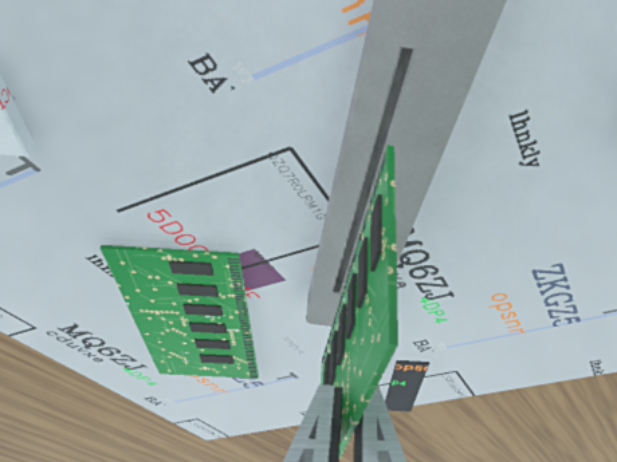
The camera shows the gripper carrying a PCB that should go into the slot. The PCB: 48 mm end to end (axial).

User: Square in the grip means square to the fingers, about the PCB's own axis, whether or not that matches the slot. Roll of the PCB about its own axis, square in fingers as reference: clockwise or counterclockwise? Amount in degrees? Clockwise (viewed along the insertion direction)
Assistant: Clockwise, 10°
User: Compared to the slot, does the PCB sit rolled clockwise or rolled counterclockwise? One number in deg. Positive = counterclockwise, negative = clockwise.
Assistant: 0
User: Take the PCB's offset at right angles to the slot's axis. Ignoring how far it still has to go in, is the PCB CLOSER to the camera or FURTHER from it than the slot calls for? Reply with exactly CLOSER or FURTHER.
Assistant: FURTHER
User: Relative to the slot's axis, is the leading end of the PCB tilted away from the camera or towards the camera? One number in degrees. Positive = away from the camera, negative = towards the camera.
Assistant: 0
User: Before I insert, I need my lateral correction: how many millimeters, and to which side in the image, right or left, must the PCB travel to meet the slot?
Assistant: 3 mm, right
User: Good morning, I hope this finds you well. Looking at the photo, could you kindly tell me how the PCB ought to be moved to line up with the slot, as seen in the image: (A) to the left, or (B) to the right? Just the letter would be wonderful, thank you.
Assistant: B
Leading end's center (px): (349, 277)
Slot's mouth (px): (363, 200)
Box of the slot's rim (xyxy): [333, 55, 411, 291]
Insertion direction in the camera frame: [0.02, -0.83, 0.56]
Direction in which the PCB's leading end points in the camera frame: [0.02, -0.83, 0.56]
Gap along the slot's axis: 23 mm
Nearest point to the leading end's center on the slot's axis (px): (362, 264)
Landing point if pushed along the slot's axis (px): (351, 214)
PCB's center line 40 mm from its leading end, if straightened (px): (344, 414)
